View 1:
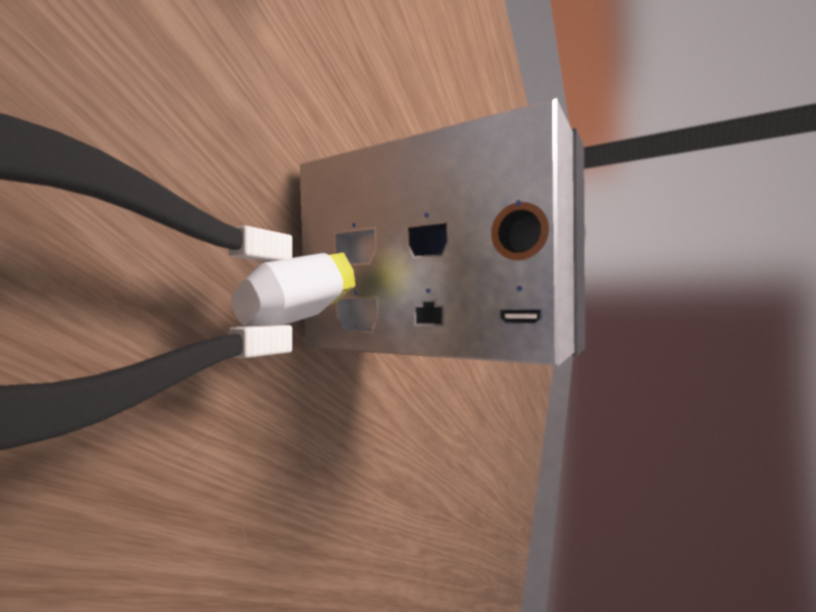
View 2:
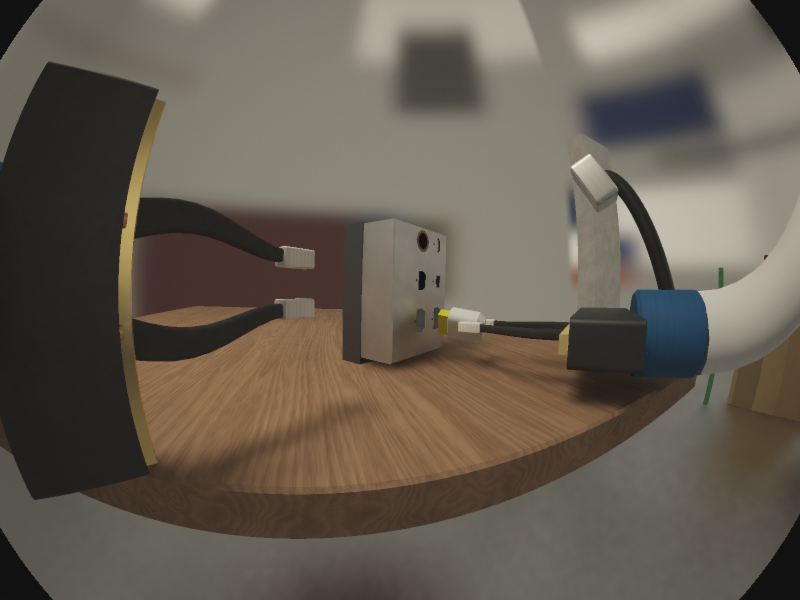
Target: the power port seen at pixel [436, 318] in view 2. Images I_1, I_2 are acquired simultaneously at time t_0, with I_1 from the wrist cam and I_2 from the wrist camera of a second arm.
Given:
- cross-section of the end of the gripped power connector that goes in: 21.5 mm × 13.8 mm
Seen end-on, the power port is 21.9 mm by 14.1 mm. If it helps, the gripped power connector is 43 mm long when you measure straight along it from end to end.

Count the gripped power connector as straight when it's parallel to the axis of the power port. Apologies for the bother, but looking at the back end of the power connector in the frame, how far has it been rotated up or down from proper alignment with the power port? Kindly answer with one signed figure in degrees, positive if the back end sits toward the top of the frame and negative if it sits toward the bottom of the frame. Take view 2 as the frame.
-6.0°

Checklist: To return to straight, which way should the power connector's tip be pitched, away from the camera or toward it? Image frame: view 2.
The tip should be pitched 11.9° away from the camera.

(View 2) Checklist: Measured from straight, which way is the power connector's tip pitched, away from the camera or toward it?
The tip is pitched 11.9° toward the camera.

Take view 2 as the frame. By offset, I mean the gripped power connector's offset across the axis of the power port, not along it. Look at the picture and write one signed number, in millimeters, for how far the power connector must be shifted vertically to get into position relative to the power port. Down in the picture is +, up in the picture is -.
-1.6 mm

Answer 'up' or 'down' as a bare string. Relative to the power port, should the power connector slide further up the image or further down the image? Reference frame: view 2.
up

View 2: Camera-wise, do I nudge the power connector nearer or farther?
farther
